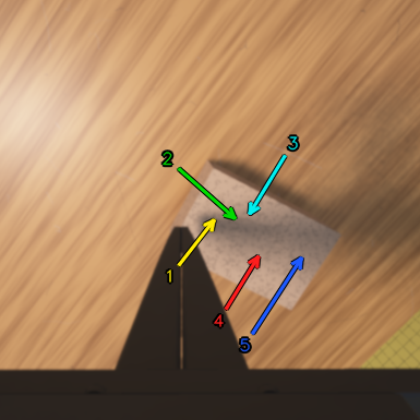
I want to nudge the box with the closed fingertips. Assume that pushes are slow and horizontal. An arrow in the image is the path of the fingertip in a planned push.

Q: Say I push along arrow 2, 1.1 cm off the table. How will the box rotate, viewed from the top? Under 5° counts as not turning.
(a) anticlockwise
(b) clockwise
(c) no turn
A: c
